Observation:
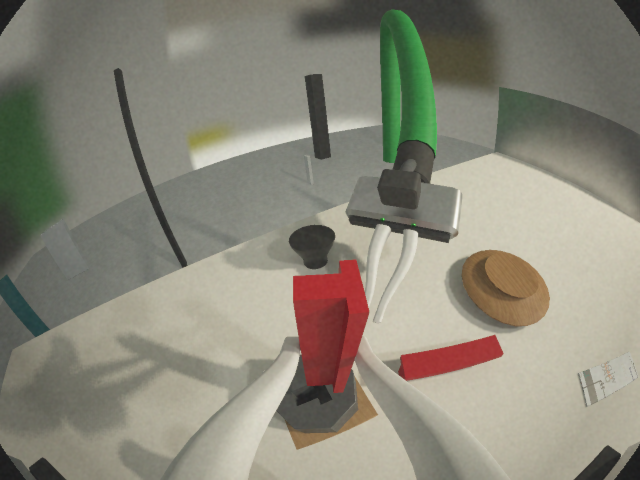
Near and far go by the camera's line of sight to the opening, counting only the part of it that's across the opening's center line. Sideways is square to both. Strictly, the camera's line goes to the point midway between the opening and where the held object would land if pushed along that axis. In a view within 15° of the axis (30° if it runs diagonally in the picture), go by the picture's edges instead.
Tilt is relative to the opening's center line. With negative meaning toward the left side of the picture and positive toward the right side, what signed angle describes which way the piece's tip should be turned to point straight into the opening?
+8.0°
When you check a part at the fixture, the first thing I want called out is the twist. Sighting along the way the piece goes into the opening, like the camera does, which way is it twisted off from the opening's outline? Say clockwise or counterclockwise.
clockwise
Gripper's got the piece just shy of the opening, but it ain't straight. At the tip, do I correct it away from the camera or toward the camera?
Toward
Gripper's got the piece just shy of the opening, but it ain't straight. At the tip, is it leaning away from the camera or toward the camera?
Away
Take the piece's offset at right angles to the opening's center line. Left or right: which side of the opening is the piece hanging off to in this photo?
right
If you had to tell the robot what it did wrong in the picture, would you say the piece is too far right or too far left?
I'd say it's too far right.
